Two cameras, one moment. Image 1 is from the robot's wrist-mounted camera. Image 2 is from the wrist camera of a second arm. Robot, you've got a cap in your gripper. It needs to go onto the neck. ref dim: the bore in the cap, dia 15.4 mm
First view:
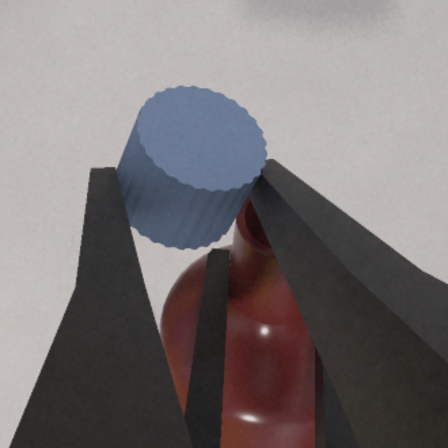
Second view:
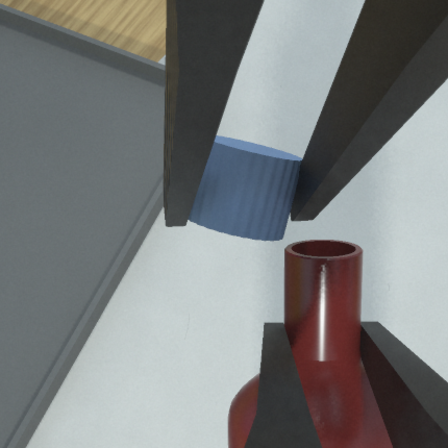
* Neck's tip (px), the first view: (283, 218)
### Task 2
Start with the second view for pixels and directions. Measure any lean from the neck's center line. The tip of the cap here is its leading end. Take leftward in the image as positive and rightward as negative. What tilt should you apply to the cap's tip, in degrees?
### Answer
-14°
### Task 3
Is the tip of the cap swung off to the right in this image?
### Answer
No.
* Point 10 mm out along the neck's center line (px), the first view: (290, 179)
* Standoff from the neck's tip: 5.1 mm
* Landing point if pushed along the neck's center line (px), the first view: (173, 215)
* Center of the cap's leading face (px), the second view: (232, 225)
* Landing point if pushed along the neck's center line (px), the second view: (232, 251)
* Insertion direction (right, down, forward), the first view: [0.06, 0.66, 0.75]
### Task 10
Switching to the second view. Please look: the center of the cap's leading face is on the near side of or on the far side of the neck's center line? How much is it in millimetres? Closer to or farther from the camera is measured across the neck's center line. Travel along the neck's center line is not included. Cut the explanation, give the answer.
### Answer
2.3 mm to the near side
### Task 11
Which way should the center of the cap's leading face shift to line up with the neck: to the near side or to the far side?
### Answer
Far side
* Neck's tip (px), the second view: (323, 248)
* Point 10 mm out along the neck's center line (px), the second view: (324, 195)
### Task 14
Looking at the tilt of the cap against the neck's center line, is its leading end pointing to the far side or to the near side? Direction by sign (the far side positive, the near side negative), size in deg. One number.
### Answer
-3
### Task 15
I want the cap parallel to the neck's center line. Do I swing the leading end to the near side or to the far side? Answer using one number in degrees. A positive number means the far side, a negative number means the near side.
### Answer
+3
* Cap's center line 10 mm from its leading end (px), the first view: (192, 156)
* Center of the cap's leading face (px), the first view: (173, 196)
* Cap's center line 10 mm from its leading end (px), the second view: (245, 172)
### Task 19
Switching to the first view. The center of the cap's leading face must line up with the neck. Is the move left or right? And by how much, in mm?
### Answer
16.9 mm right
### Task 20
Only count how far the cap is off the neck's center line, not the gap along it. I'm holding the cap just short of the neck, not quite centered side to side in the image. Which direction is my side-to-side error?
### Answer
Leftward.
